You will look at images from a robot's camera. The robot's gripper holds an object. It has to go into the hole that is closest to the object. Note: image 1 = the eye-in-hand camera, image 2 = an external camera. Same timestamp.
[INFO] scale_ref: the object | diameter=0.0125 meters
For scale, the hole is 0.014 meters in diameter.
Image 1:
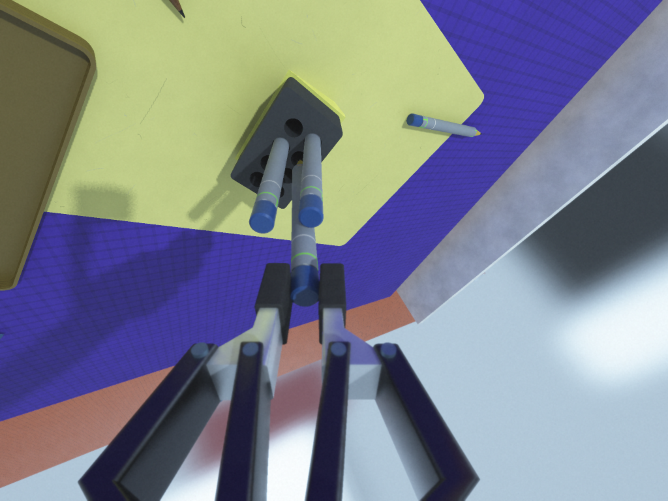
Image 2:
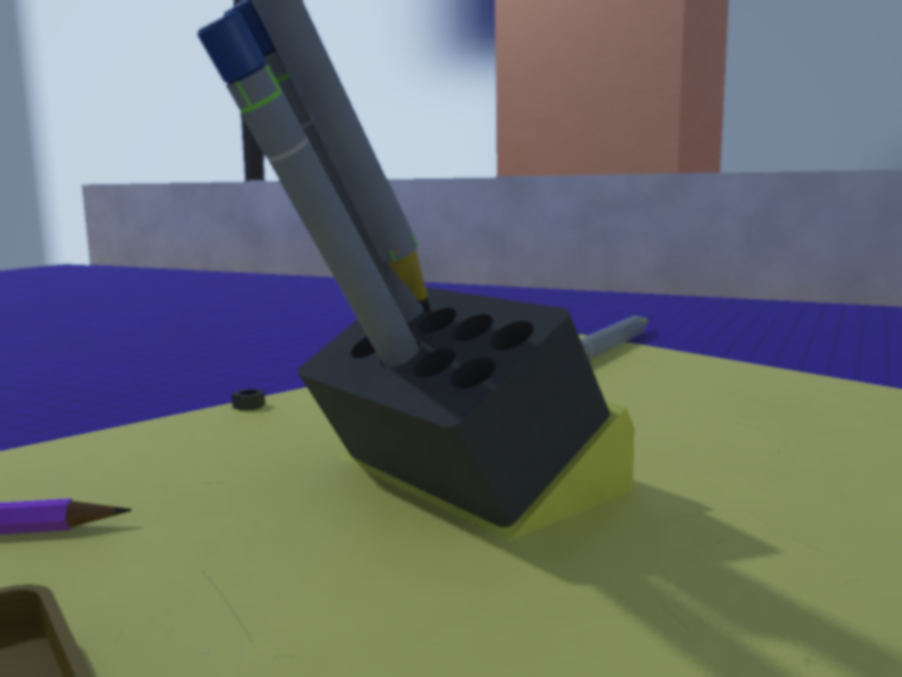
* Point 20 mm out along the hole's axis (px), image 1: [298, 170]
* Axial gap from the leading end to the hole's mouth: 3 mm
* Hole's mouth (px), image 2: [437, 320]
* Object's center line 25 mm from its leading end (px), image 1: [300, 173]
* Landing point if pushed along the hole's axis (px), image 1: [300, 158]
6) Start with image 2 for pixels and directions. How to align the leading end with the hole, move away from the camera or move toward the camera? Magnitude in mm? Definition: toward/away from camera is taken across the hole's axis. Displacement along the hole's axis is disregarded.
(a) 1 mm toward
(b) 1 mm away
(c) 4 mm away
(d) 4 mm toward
a
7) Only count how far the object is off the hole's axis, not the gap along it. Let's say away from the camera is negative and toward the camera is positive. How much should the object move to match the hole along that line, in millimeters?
+1 mm
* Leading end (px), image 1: [300, 159]
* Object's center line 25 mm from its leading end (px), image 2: [397, 245]
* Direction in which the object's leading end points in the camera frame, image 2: [0.39, 0.81, 0.43]
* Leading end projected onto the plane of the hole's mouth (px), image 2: [433, 320]
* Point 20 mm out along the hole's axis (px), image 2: [411, 269]
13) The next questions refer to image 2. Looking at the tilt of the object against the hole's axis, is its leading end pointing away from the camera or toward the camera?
Toward
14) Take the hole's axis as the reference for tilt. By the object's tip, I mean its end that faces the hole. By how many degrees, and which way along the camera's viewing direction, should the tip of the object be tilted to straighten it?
3° away from the camera
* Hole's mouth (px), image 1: [299, 159]
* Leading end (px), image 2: [429, 312]
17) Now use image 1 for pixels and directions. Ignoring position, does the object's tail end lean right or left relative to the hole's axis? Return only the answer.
Right
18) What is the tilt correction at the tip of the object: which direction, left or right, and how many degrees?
Right, 3°
